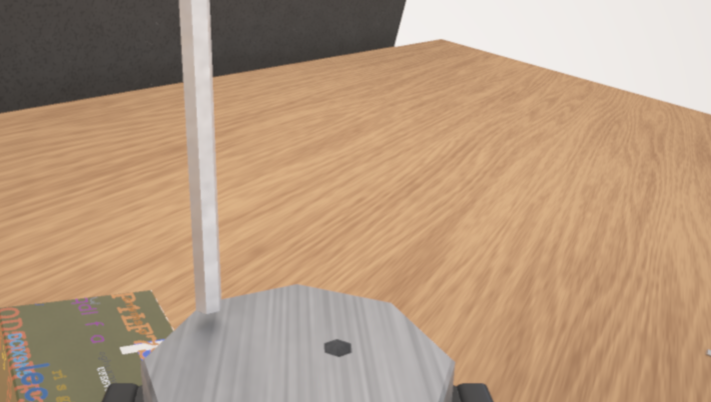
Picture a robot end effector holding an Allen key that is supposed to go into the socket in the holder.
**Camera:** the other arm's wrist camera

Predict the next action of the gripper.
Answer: Twist the Allen key 2.4° anticlockwise, as seen from its tail end. Move the Allen key 18 mm to the right and 8 mm toward the viewer. Then slide it straight in.
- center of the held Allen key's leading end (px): (208, 308)
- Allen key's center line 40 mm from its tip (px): (195, 22)
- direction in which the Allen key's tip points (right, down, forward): [0.00, 0.95, 0.32]
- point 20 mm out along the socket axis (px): (341, 207)
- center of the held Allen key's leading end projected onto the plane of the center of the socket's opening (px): (209, 317)
